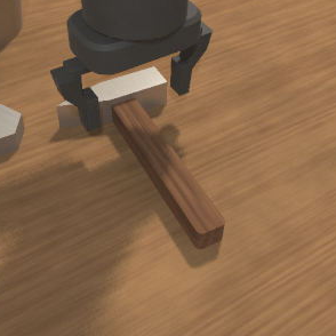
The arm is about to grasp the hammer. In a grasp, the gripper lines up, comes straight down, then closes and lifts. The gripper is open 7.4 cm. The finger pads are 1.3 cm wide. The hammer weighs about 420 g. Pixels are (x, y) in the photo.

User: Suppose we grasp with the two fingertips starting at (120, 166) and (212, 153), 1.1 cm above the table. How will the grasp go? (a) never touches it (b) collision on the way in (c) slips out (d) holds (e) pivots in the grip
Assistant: e
